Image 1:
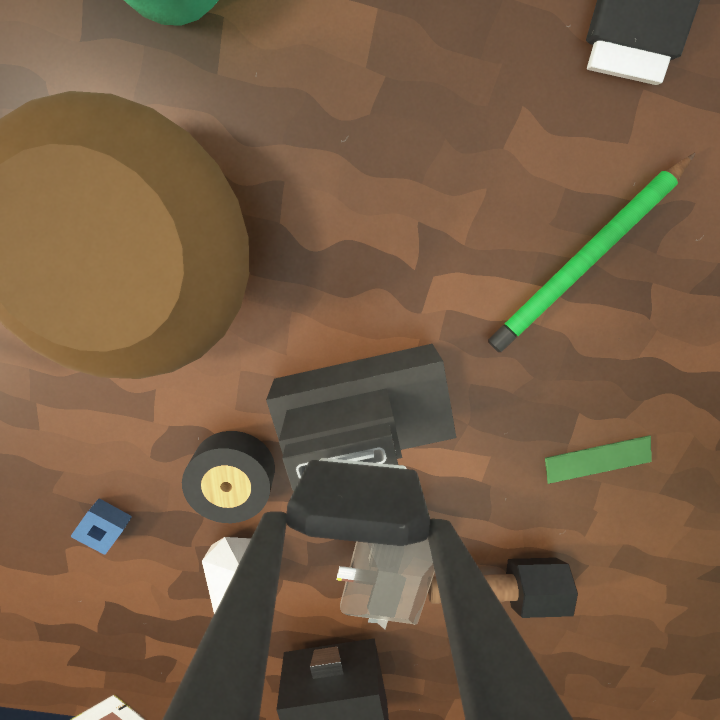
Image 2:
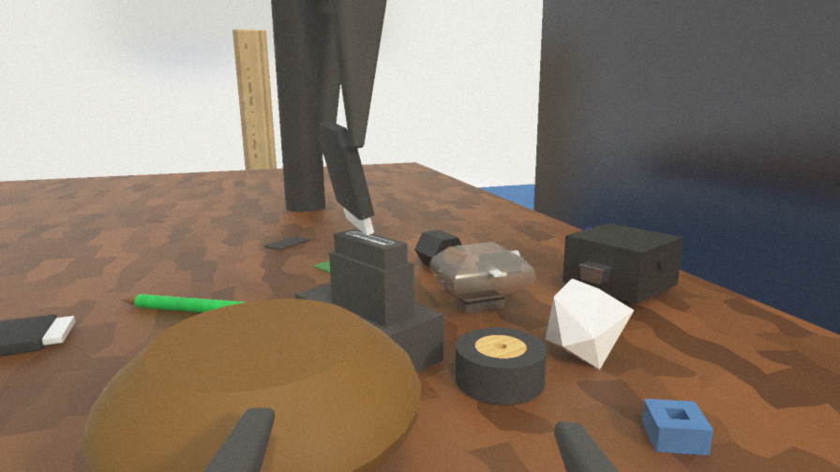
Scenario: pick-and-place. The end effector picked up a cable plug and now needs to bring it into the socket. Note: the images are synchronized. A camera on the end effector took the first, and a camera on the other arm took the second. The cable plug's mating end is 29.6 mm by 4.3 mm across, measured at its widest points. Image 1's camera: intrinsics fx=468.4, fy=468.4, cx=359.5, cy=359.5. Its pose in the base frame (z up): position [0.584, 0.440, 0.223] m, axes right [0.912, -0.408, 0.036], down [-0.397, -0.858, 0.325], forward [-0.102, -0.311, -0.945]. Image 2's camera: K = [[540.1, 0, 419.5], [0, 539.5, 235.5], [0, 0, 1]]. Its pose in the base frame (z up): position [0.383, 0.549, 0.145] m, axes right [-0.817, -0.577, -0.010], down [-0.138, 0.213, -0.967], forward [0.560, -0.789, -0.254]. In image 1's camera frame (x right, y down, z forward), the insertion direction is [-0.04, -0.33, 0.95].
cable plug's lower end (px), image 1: [362, 467]
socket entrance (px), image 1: [341, 463]
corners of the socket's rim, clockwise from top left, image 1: [297, 466], [381, 448], [384, 460], [301, 478]
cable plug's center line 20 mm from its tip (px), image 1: [360, 487]
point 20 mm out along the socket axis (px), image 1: [341, 498]
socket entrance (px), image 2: [369, 237]
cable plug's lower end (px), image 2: [359, 224]
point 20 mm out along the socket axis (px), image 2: [367, 196]
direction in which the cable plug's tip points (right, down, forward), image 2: [0.20, 0.88, 0.43]
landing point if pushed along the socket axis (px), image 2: [359, 235]
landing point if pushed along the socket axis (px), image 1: [362, 459]
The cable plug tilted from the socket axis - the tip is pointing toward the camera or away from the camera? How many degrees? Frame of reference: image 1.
15 deg away
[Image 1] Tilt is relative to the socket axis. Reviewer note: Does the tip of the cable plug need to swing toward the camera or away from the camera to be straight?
The tip needs to swing 15° toward the camera.
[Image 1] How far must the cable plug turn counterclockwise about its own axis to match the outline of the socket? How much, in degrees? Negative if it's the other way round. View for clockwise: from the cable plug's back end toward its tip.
18
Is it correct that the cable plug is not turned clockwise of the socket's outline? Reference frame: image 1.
No
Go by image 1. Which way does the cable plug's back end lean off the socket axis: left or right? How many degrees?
4 deg left
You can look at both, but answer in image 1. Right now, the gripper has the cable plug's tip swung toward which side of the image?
Right
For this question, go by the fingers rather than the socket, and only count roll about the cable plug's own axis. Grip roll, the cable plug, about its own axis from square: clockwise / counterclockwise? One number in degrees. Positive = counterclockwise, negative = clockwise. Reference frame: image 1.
-1
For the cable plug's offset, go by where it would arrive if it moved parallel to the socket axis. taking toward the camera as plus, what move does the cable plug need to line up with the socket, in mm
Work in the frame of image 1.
-1.2 mm
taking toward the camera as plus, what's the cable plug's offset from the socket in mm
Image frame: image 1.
+1.2 mm
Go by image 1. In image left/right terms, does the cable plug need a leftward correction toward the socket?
Yes
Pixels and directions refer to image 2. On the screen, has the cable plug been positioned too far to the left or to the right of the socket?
It has been positioned too far to the left.
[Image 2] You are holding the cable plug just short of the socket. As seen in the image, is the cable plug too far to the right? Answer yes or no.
No
